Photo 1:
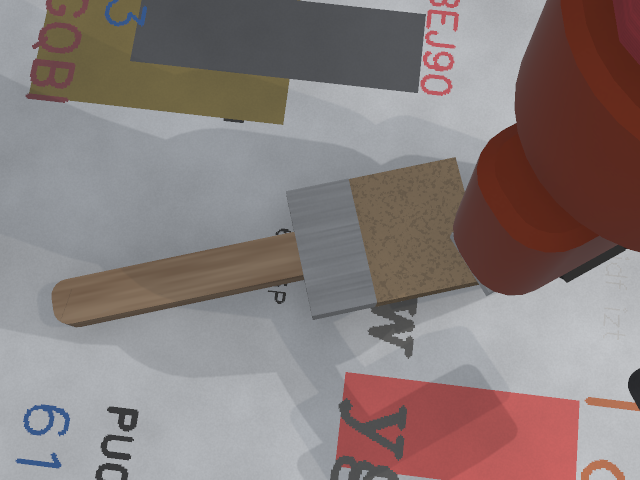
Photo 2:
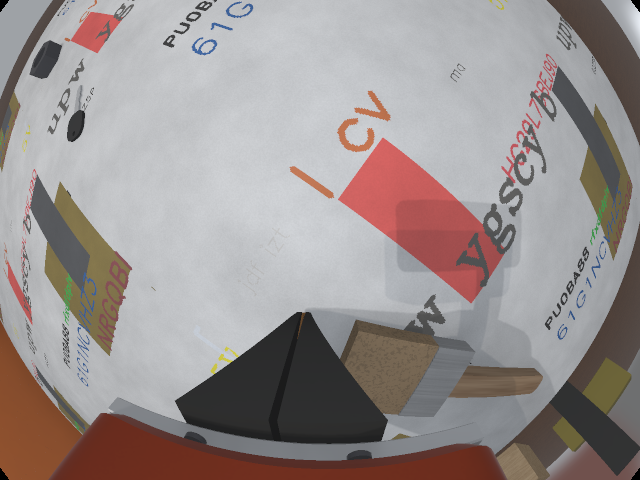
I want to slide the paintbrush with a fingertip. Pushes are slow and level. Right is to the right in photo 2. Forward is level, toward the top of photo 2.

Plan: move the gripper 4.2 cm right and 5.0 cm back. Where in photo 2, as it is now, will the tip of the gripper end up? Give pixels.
(380, 393)

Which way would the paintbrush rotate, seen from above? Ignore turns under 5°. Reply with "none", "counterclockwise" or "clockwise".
counterclockwise
